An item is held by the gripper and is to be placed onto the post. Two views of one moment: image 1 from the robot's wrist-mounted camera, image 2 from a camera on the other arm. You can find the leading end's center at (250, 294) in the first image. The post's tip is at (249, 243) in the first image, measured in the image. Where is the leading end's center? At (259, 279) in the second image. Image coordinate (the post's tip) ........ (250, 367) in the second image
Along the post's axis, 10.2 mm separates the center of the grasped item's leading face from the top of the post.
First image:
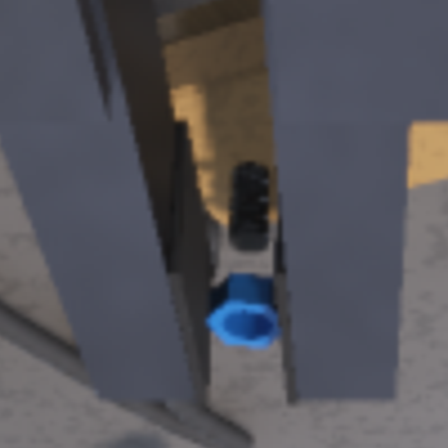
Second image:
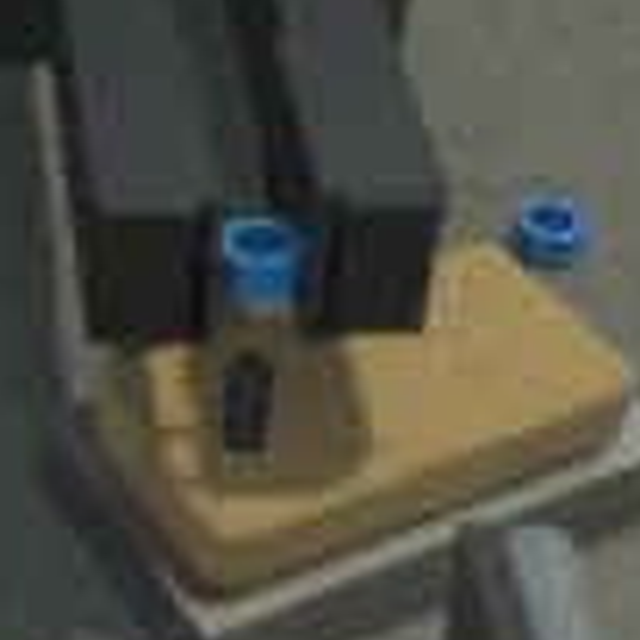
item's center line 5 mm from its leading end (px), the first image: (247, 324)
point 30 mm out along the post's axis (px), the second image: (273, 157)
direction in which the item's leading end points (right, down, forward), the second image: [0.03, 0.85, 0.52]
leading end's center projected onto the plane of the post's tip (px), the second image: (252, 347)
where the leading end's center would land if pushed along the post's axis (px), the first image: (252, 229)
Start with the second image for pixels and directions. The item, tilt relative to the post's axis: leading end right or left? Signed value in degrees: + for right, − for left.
3
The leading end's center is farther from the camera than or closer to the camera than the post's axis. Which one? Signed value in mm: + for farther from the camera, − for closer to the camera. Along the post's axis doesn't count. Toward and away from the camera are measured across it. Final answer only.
3.6
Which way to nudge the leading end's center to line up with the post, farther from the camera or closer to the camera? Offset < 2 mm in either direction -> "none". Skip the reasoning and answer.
closer
